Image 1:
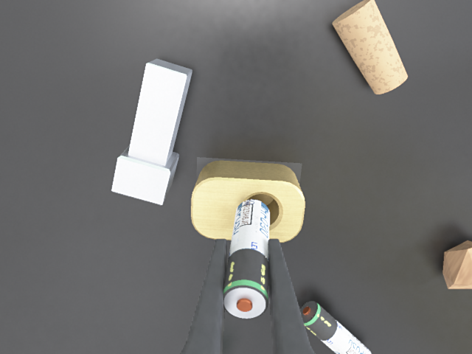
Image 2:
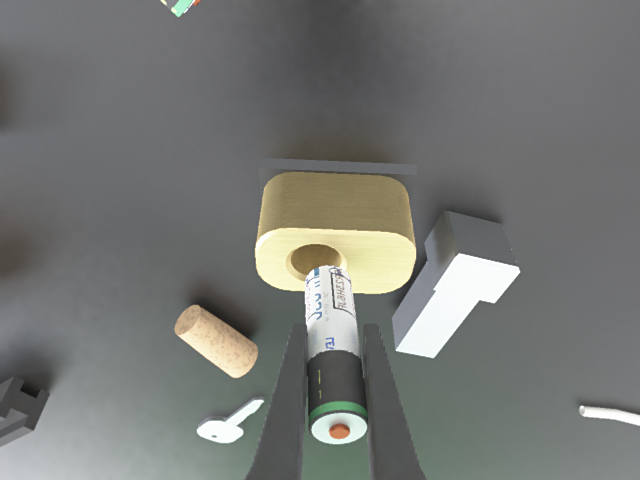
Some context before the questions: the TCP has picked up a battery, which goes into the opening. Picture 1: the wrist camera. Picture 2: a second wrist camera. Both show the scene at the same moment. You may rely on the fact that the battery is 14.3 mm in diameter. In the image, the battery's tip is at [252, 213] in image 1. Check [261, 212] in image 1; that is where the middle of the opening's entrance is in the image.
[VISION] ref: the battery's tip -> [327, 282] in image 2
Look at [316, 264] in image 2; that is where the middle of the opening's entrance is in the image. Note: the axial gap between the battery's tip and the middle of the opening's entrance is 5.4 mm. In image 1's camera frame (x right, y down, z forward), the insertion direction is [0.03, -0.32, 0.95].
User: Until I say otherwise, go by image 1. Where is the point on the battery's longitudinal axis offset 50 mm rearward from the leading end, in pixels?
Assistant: [244, 303]

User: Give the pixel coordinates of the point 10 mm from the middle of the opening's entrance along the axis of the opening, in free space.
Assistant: [261, 222]

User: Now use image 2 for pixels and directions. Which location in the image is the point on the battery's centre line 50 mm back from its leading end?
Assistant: [339, 429]

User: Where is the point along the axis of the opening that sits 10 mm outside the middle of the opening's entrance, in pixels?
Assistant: [315, 290]

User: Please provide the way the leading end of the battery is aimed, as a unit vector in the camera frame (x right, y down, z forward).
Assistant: [-0.04, -0.62, 0.78]

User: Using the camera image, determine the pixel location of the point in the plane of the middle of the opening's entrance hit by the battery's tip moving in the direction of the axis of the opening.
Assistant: [328, 268]

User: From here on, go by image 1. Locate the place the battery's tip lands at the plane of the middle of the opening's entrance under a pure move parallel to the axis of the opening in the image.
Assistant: [252, 208]

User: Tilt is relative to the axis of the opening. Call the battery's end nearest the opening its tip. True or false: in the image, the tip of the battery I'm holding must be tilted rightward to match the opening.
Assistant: False

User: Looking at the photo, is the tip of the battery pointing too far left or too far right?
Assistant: It's pointing too far right.

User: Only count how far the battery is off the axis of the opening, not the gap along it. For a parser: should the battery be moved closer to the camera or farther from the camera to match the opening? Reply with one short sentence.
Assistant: It should be moved farther from the camera.

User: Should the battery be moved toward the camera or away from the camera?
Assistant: away from the camera

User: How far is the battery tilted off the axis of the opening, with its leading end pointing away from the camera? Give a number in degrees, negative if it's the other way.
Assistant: -8.6

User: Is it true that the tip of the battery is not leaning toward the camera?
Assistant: No

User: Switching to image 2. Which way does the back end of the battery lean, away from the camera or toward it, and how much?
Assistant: Toward the camera, 9.0 degrees.
